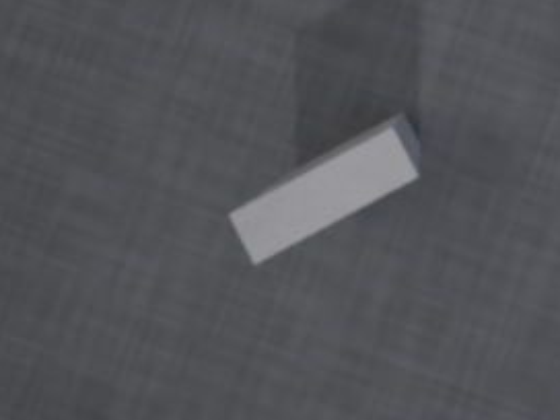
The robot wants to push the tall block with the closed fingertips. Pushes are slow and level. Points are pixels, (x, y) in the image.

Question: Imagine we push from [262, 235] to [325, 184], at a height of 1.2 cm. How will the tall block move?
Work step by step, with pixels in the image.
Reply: In the image, it goes mostly right.
The center of mass is at [344, 172]. Projected to the push's height, it's at [354, 161].
The push's line passes through the center of mass.
Pushing right, through the center of mass, slides it with almost no turn.
Answer: It slides along with almost no turn.
